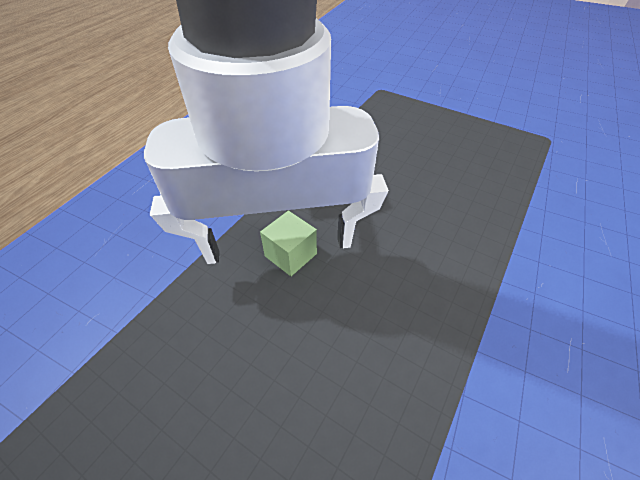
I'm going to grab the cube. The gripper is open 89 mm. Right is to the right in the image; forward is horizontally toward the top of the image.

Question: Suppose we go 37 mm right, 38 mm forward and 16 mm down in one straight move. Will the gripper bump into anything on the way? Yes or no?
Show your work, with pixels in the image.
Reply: Path of the gripper's tip: (279, 249) to (328, 226)
Height above the table: 36 mm to 20 mm
After 40 mm, a finger hits the cube at (261, 237).
Answer: Yes
